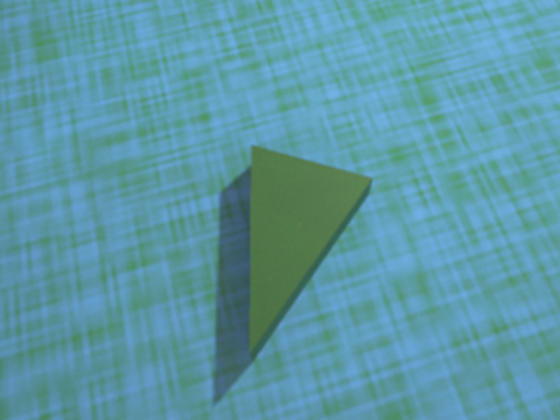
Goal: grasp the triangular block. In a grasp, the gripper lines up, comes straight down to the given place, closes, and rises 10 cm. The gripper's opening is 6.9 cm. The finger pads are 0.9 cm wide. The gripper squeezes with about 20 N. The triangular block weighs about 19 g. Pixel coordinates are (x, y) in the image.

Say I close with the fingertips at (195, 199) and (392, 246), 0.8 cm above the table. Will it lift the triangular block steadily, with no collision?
Yes.
